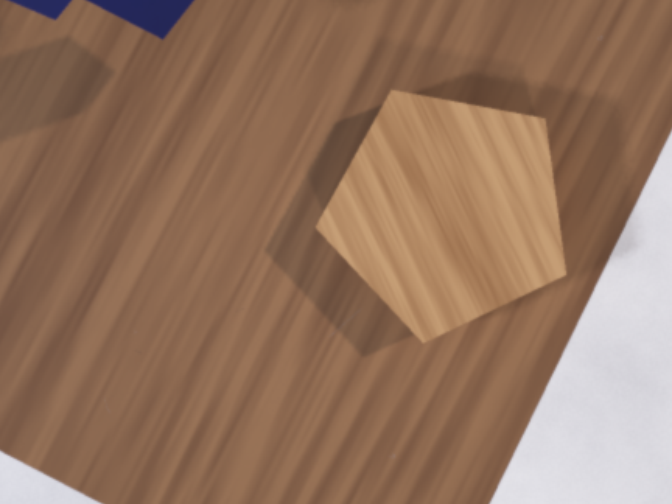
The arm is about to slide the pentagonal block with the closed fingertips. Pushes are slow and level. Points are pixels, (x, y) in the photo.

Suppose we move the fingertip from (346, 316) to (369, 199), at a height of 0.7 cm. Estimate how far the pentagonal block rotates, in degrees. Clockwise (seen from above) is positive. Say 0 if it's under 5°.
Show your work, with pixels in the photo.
In the photo, it goes mostly up.
The center of mass is at (448, 209).
The push's line passes left of the center of mass.
Pushing up, left of the center of mass, turns it clockwise.
Answer: 23
